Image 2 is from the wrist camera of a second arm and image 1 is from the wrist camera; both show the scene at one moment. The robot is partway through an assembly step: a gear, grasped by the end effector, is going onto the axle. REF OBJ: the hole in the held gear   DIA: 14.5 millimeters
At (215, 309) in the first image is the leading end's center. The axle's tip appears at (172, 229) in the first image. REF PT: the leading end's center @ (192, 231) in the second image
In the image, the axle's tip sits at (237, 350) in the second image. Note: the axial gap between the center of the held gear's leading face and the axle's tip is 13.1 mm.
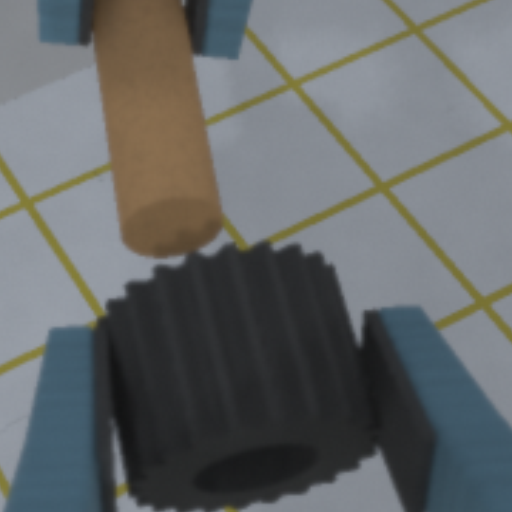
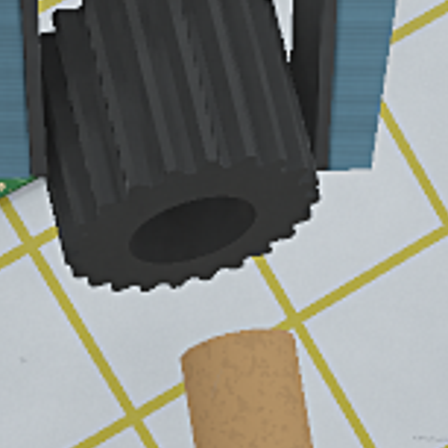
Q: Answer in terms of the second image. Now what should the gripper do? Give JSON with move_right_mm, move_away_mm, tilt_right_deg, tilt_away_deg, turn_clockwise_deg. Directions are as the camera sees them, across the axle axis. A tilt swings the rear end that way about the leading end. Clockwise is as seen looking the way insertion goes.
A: {"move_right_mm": 2.7, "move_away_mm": 2.4, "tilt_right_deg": 4, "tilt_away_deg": -1, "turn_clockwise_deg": 0}

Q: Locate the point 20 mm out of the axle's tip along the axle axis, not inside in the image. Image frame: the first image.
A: (195, 370)

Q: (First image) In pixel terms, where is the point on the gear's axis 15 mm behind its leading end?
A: (244, 423)

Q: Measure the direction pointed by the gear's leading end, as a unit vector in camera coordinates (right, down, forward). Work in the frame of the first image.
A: [-0.17, -0.91, 0.38]

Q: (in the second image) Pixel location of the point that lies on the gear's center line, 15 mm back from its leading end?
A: (160, 102)

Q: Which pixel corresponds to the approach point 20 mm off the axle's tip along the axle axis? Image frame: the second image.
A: (207, 175)

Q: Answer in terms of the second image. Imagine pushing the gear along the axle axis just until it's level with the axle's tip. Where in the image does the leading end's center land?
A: (211, 348)

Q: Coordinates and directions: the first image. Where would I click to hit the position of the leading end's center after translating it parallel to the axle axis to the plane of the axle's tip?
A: (199, 218)
